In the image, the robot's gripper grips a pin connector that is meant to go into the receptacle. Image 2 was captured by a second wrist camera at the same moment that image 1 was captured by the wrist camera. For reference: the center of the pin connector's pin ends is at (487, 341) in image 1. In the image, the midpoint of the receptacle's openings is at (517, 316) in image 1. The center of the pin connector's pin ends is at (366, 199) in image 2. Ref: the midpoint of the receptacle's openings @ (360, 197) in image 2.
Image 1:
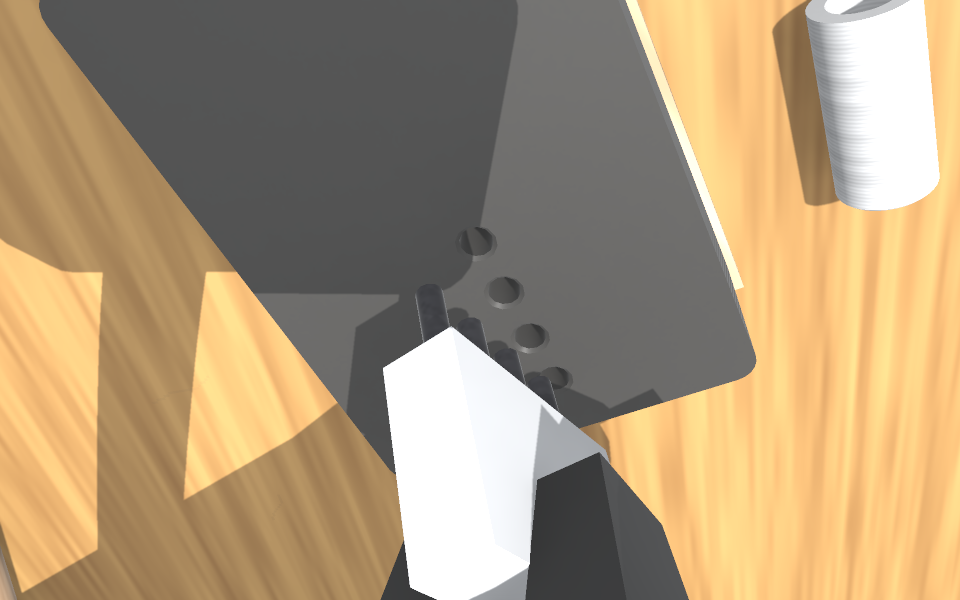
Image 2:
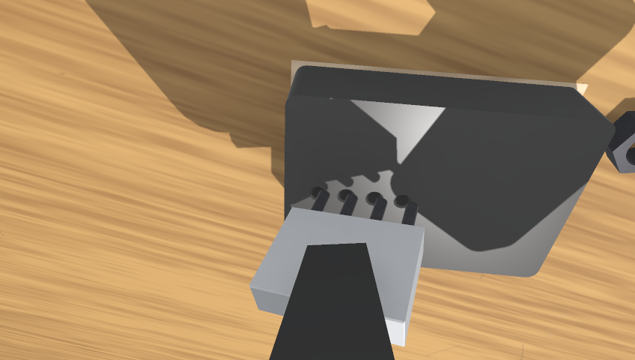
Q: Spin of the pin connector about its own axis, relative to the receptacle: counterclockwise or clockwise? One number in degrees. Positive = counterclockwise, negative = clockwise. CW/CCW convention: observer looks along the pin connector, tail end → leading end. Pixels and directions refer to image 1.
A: 10
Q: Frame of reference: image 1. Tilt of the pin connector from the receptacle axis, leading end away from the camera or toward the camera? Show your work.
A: Leading end at (487, 341)
20 mm back along its center line: (520, 479)
If it were straight, that would be at (480, 460)
The difference has a component of 22.0 px away from the camera
At about 6.45 px/mm, that's 22.0 / 6.45 = 3.4 mm
Its tail end leans asin(3.4 / 20) = 10° that way, so its leading end points toward the camera
So: Toward
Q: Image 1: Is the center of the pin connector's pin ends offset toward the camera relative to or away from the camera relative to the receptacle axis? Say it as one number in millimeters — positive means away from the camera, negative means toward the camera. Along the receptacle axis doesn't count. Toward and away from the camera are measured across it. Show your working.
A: Image 1: leading end at (487, 341), receptacle at (517, 316)
Image 2: leading end at (366, 199), receptacle at (360, 197)
Let g be the gap along the axis, d the offset away from image 1's camera, and s the offset to the right in image 1
s ≈ -3.6 mm
In image 1 it looks 3.3 mm out along the axis: 0.61 g + 0.8 d + 0.02 s = 3.3
In image 2 it looks 0.7 mm out along the axis: 0.62 g - 0.44 d + 0.65 s = 0.7
Solving: g = 5.1 mm, d = 0.3 mm
So: 0.3
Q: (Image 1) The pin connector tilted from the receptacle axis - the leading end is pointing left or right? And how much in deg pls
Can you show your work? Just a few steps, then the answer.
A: Leading end at (487, 341)
20 mm back along its center line: (520, 479)
If it were straight, that would be at (480, 460)
The difference has a component of 40.9 px right
At about 9.36 px/mm, that's 40.9 / 9.36 = 4.4 mm
Its tail end leans asin(4.4 / 20) = 13° that way, so its leading end points left
So: 13 degrees left
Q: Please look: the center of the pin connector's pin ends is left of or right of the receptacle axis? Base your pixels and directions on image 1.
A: Left
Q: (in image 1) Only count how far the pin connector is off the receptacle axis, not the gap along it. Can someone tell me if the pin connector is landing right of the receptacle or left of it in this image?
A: It's landing left of it.
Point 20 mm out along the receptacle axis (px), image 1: (515, 426)
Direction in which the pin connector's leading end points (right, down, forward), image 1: [-0.17, -0.72, 0.67]
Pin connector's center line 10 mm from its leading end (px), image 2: (357, 226)
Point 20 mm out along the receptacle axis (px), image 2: (360, 248)
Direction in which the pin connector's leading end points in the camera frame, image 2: [0.33, -0.63, 0.70]
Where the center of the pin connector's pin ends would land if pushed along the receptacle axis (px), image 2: (366, 188)
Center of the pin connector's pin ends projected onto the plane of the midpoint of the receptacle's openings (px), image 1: (489, 316)
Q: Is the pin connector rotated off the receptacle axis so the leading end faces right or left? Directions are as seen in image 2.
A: Right
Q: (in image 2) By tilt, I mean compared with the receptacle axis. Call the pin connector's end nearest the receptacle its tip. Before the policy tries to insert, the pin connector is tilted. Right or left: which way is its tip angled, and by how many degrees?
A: Right, 15 degrees
